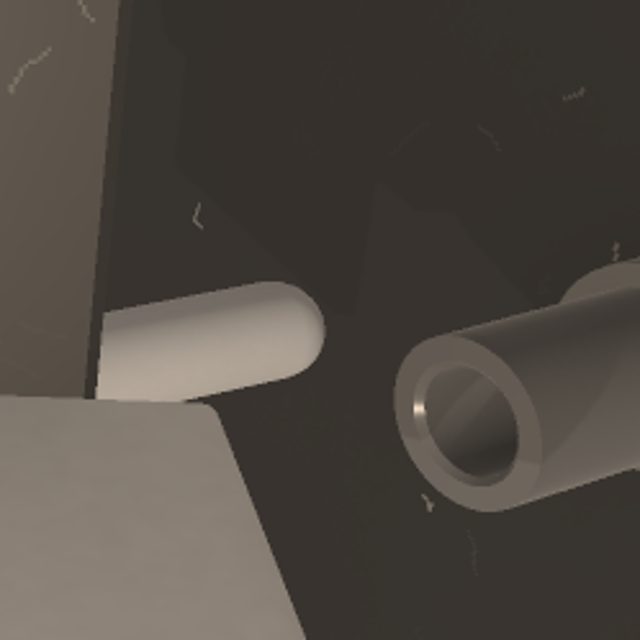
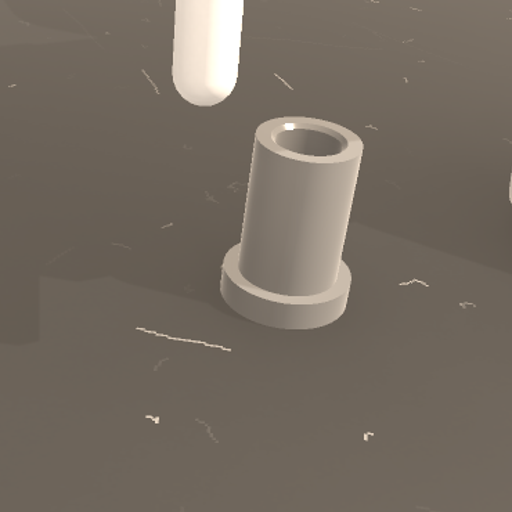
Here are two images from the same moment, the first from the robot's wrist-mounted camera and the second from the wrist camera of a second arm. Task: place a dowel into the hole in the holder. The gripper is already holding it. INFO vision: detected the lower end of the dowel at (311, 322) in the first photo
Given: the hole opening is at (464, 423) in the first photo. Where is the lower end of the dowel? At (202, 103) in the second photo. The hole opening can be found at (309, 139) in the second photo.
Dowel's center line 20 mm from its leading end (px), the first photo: (108, 364)
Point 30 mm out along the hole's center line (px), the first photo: (144, 517)
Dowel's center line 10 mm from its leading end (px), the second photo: (208, 25)
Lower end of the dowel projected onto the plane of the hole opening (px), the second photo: (200, 125)
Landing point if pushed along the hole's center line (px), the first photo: (339, 314)
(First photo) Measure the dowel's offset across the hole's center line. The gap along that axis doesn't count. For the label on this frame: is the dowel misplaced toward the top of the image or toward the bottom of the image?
Top
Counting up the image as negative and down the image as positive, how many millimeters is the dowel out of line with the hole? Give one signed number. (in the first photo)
-11.0 mm
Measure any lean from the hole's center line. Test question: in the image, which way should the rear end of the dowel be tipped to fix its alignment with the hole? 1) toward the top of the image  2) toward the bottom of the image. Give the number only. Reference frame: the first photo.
2
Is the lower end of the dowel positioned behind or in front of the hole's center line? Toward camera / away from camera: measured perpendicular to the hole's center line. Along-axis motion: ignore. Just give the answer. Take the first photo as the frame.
Behind
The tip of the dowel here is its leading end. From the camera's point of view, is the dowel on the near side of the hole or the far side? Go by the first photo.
The far side.
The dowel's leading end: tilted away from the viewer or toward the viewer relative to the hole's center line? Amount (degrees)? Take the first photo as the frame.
Toward, 1 deg
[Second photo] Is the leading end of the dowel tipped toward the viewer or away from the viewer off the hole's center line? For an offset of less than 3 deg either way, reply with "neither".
neither
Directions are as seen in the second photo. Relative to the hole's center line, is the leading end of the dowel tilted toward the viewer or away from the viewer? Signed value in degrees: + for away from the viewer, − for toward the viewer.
-1
